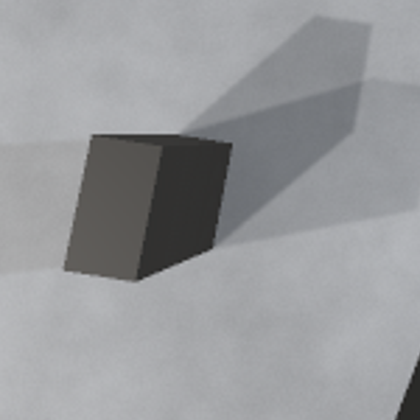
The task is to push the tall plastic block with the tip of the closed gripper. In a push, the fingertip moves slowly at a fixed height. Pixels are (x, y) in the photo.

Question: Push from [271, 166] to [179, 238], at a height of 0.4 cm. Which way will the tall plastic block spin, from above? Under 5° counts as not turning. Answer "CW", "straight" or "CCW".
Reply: CW
